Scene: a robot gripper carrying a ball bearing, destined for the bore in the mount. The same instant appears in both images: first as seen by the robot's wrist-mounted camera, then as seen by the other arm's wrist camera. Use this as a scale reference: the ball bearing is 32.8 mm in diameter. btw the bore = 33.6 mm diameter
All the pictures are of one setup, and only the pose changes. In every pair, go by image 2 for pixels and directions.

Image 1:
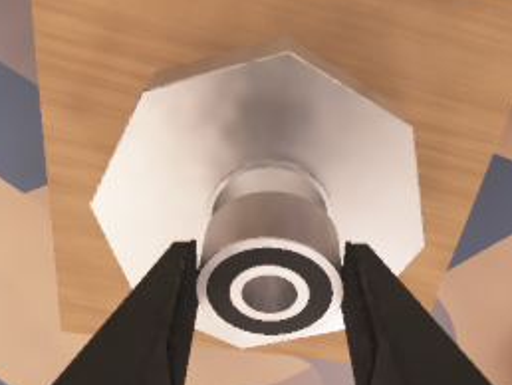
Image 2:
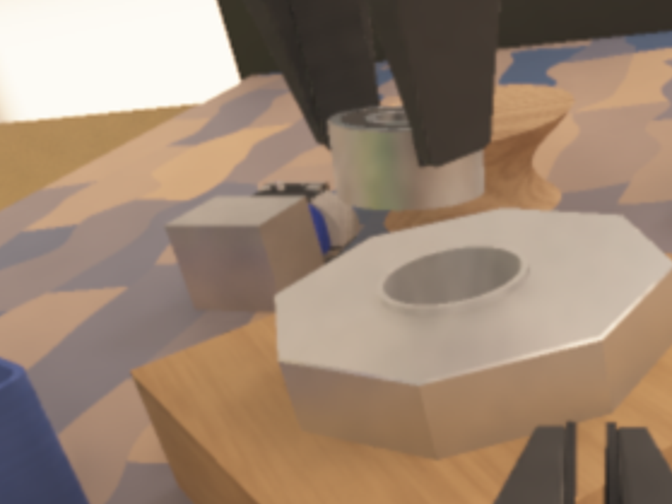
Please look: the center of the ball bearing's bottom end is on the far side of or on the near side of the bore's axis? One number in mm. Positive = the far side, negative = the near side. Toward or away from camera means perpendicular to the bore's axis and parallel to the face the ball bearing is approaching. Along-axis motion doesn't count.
-3

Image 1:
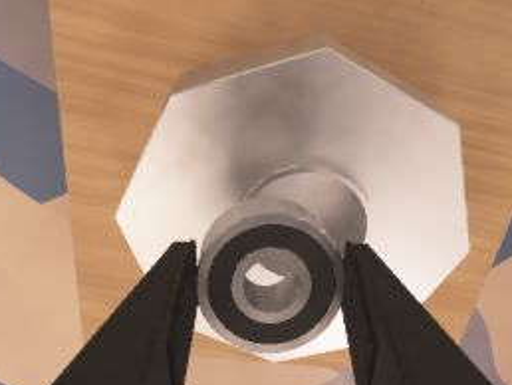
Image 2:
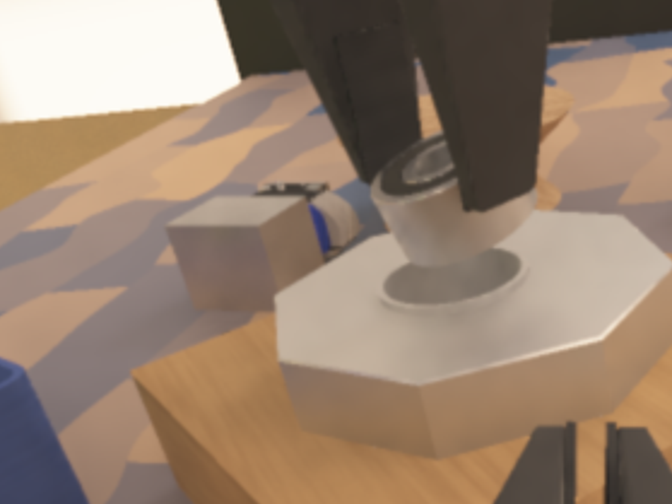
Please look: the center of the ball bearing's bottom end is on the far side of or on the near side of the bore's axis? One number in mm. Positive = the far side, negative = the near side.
-8

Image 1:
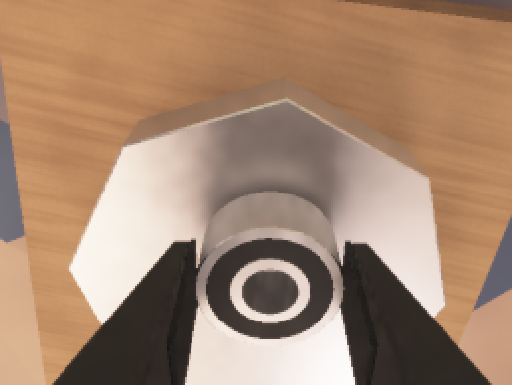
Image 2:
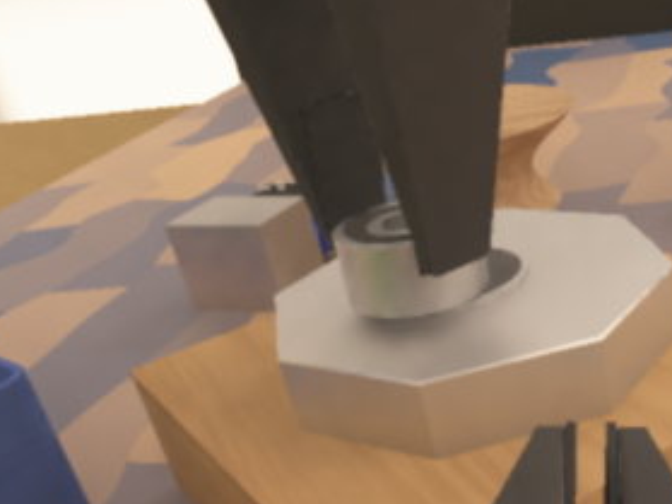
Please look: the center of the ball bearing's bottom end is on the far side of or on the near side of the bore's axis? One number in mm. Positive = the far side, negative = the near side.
-6

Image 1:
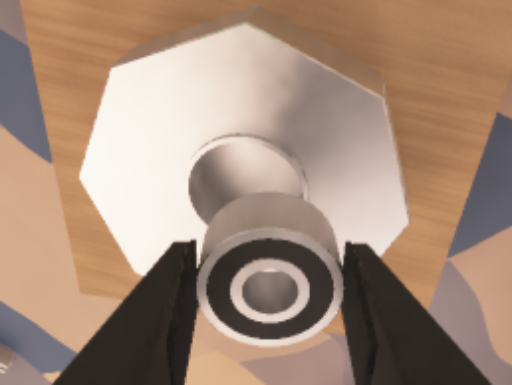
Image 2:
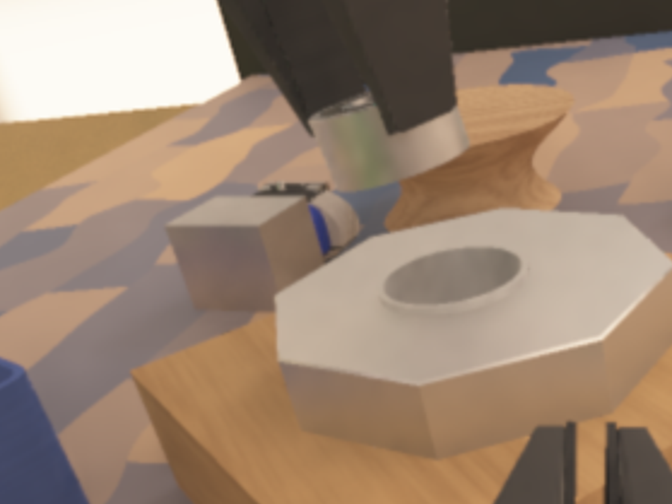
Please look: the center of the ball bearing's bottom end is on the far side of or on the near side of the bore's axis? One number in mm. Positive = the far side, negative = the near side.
9
